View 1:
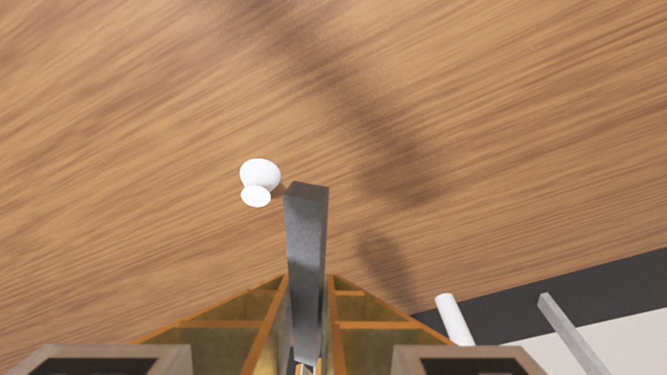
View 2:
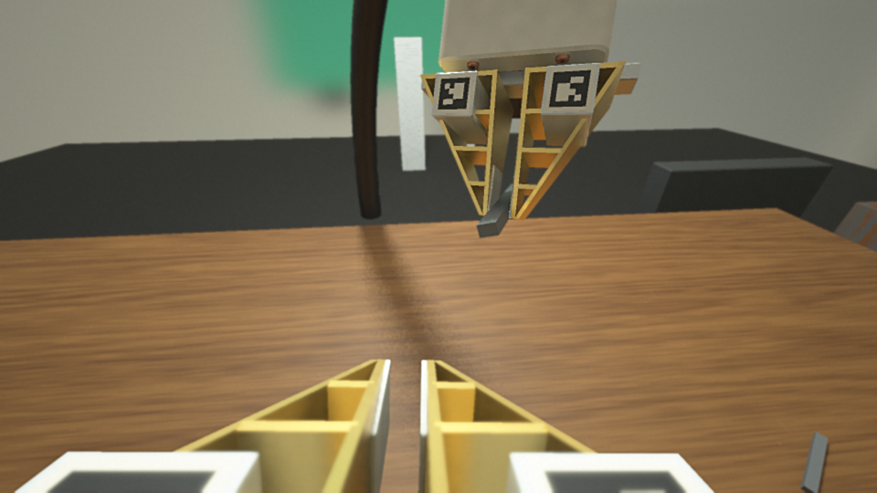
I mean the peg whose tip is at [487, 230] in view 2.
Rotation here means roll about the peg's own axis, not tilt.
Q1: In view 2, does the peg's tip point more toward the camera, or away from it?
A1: Toward

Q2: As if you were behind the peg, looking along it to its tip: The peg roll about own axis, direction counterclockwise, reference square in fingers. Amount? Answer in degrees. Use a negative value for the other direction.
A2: -16

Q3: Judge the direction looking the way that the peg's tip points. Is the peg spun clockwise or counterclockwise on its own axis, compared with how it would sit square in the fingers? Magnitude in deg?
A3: Clockwise, 16 deg

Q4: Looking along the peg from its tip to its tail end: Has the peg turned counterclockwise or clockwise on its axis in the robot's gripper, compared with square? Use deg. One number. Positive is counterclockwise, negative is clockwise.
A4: +16
